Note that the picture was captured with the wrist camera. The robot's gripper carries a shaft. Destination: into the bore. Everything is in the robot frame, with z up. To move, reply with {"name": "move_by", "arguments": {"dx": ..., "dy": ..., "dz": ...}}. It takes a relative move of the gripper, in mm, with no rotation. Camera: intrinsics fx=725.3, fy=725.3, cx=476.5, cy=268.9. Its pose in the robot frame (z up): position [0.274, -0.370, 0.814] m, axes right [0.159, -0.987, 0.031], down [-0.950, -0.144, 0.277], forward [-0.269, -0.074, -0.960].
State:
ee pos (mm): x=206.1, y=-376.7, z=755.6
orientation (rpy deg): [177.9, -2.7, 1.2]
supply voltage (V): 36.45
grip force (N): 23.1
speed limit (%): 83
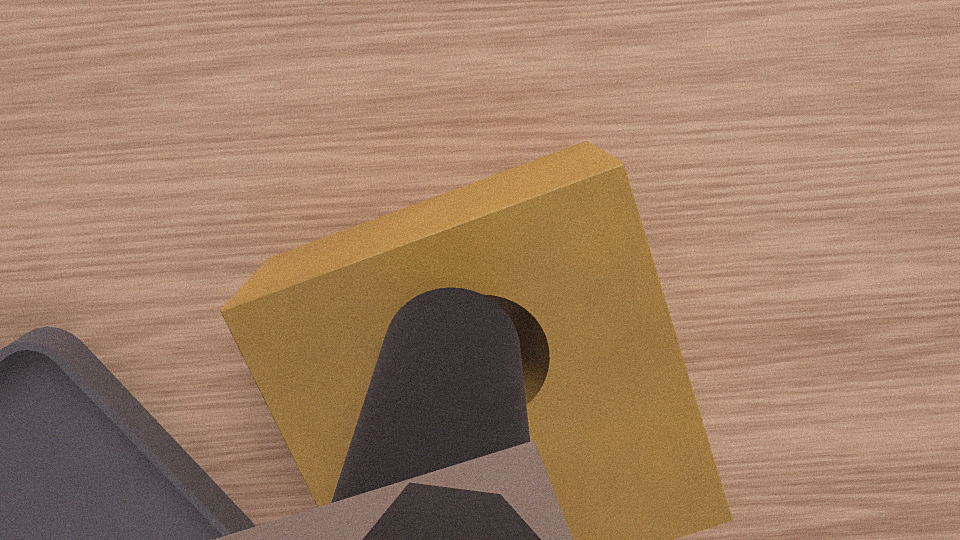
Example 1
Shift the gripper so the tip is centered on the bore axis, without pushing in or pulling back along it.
{"name": "move_by", "arguments": {"dx": -2.8, "dy": -7.4, "dz": 0.0}}
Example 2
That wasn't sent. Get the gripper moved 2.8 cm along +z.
{"name": "move_by", "arguments": {"dx": 0.0, "dy": 0.0, "dz": 28.0}}
